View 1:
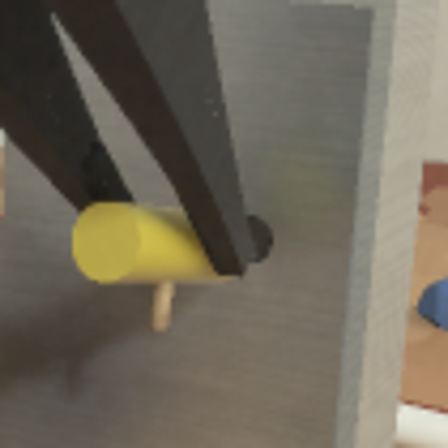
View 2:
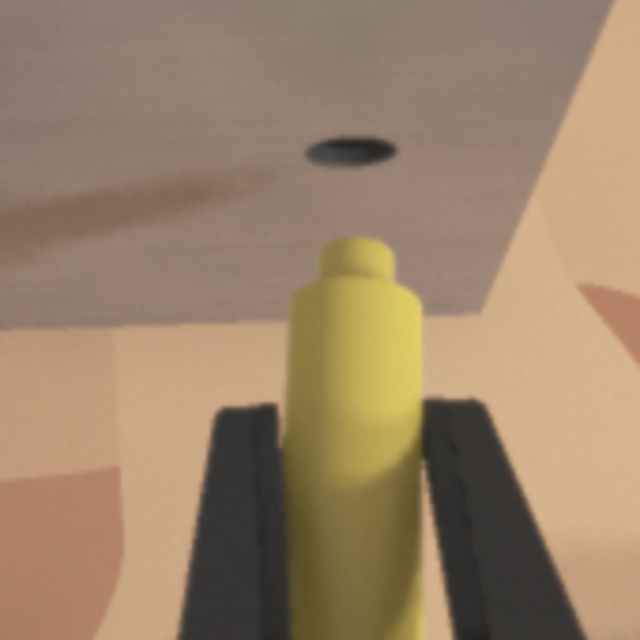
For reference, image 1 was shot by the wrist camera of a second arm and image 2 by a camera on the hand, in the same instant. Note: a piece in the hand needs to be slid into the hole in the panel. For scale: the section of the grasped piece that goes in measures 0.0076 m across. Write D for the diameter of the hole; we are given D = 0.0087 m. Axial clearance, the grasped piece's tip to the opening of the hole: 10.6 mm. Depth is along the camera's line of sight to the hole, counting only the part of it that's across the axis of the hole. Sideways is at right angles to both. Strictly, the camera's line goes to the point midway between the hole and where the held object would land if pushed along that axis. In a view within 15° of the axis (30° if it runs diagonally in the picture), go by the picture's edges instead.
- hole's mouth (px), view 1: (249, 239)
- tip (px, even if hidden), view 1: (228, 248)
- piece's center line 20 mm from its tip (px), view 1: (178, 245)
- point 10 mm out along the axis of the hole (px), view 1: (229, 248)
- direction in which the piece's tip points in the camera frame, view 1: [0.52, 0.01, 0.85]
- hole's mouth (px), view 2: (350, 152)
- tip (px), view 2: (355, 254)
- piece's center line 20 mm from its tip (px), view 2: (352, 450)
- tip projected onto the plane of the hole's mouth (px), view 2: (349, 152)
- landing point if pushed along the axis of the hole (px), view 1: (249, 238)
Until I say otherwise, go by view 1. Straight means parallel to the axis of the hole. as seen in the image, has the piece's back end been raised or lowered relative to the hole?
it's been raised.
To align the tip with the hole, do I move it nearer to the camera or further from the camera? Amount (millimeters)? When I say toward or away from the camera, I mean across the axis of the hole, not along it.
0.1 mm nearer
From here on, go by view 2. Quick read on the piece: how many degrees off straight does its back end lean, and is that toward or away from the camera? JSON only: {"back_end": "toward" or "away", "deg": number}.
{"back_end": "toward", "deg": 10.9}
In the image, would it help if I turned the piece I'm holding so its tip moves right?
No
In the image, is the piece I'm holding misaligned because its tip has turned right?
Yes
